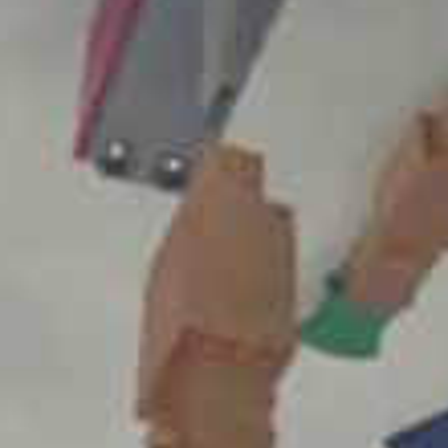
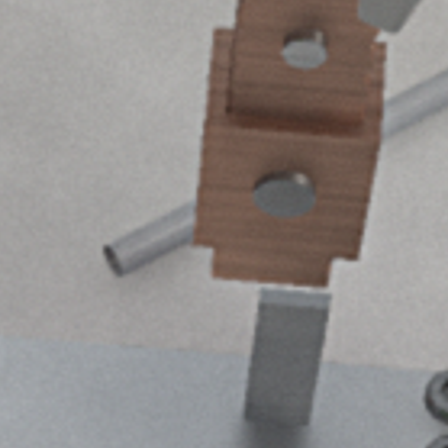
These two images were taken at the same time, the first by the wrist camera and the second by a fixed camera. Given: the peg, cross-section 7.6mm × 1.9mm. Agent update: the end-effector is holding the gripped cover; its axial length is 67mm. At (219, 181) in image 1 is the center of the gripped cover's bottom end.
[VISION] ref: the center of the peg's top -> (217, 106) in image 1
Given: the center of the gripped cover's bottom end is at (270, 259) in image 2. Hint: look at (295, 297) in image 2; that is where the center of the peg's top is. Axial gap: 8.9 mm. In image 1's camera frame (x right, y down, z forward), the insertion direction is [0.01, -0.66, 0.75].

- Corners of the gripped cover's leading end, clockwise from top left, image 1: (210, 138), (265, 153), (229, 222), (175, 209)
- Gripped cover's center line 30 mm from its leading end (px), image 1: (213, 393)
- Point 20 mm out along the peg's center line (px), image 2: (313, 187)
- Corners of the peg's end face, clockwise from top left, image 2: (260, 287), (331, 293), (330, 308), (259, 302)
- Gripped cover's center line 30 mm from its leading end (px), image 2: (297, 78)
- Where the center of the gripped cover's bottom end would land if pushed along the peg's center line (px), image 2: (263, 306)
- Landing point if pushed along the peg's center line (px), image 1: (221, 128)
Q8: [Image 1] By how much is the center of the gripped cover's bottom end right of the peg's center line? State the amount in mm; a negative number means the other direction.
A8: 0.4
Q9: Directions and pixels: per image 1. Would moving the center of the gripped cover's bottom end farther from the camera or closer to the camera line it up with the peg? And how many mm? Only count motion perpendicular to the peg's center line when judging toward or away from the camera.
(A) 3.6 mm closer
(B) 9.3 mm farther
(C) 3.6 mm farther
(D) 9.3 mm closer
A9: A
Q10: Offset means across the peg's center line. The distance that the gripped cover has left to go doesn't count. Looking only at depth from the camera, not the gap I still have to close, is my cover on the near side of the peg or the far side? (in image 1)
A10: It's on the far side.
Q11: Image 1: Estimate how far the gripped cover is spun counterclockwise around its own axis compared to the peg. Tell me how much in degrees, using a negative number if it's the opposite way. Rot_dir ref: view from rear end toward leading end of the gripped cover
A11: -1
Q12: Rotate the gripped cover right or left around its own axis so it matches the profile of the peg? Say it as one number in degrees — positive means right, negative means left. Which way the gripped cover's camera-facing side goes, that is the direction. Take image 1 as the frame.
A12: -1
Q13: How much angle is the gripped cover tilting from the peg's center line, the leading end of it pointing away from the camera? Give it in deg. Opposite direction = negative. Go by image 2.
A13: 0
